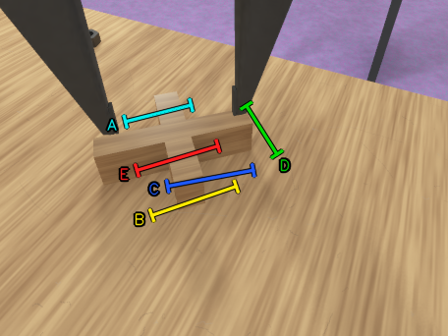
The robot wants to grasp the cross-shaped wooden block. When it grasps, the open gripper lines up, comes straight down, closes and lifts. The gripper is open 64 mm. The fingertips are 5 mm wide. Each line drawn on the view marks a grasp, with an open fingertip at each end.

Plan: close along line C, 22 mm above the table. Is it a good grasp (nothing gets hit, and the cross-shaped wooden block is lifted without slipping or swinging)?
Yes
